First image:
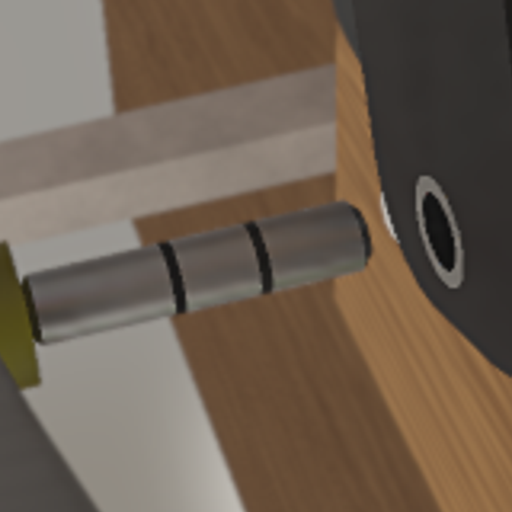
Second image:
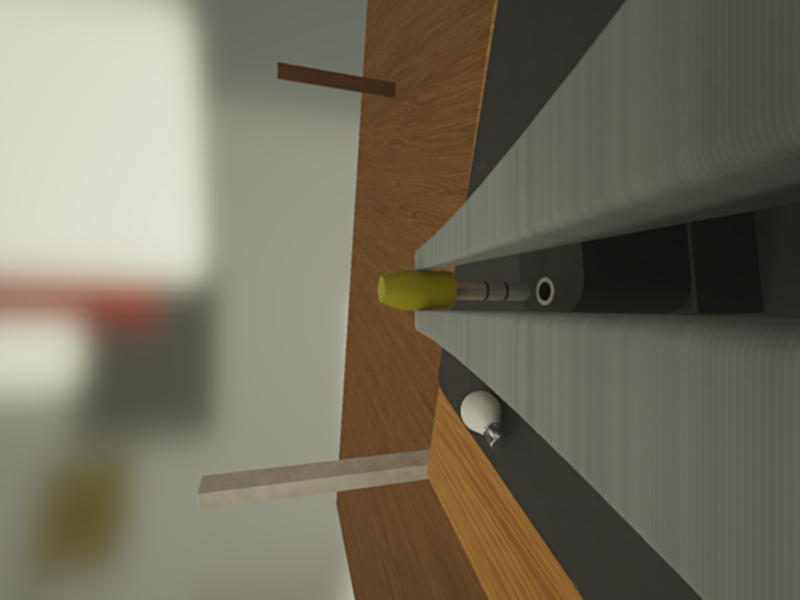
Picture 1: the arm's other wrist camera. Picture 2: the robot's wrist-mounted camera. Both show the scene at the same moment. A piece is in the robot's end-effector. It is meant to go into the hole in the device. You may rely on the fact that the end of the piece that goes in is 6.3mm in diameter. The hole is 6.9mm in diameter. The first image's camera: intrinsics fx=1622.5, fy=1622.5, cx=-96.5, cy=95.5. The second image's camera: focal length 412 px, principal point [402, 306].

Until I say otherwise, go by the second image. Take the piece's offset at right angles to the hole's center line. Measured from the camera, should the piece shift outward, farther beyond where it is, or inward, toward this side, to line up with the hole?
Inward
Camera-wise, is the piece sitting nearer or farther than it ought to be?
farther
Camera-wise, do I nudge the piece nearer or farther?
nearer
